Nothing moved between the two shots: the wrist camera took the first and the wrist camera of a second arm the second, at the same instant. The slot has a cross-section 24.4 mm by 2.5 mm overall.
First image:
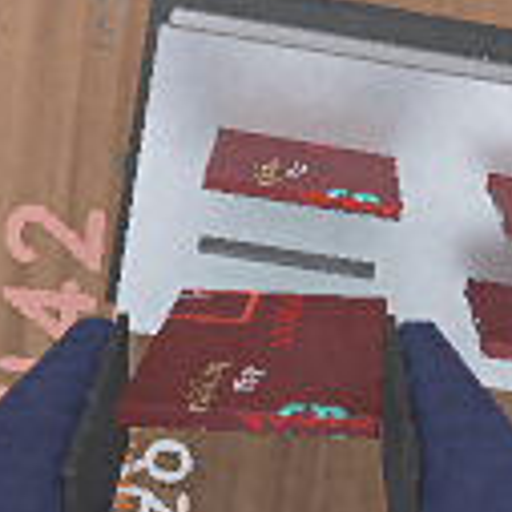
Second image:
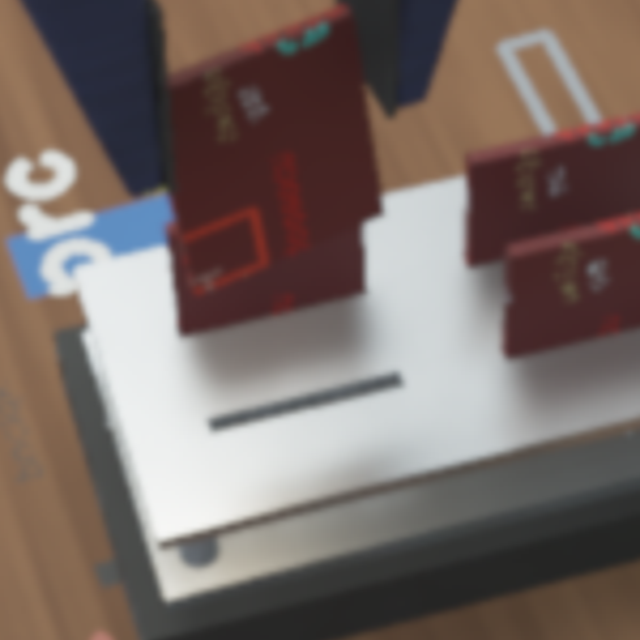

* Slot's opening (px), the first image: (286, 257)
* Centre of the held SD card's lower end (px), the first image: (284, 300)
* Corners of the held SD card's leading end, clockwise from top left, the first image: (183, 287), (387, 296), (386, 314), (182, 305)
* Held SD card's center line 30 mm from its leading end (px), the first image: (249, 412)
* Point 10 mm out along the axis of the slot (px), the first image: (283, 286)
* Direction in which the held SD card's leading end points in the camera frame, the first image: [0.04, -0.09, 0.99]
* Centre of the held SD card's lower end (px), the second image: (288, 250)
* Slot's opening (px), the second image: (305, 402)
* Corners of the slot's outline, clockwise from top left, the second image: (205, 418), (399, 370), (405, 386), (210, 434)
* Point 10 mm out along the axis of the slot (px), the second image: (302, 351)
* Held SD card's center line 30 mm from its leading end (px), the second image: (250, 62)
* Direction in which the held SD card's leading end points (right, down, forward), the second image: [0.08, 0.62, 0.78]
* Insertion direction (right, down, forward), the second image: [-0.01, 0.60, 0.80]
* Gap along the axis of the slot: 24 mm
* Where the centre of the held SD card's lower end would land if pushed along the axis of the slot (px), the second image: (296, 376)
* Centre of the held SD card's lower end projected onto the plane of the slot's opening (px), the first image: (291, 229)
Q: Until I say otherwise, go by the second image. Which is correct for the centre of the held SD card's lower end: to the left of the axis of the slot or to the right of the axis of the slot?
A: Left
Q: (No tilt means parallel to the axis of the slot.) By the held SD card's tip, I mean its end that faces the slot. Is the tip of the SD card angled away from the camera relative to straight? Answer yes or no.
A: no
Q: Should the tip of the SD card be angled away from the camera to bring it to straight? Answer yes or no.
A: yes
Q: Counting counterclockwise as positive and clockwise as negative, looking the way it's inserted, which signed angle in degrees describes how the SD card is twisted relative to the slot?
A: 9°
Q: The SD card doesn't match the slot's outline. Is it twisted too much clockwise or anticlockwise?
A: anticlockwise
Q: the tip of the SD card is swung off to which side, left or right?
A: right
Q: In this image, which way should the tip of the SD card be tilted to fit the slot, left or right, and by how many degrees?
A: Left, 5 degrees
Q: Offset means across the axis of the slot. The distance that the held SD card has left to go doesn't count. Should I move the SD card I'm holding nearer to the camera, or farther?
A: I should move it nearer.
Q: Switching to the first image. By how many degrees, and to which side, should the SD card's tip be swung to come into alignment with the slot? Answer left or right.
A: 4 degrees, left
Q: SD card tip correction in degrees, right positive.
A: -4
